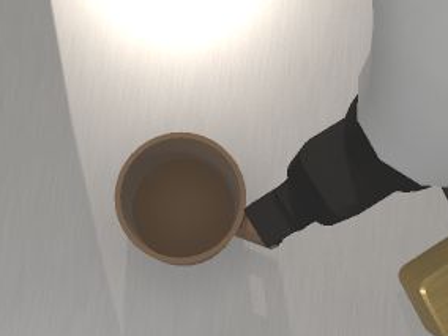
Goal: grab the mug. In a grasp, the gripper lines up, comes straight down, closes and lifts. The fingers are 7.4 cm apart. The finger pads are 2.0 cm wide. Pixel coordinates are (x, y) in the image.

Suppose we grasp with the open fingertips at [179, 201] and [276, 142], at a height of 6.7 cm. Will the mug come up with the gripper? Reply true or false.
true
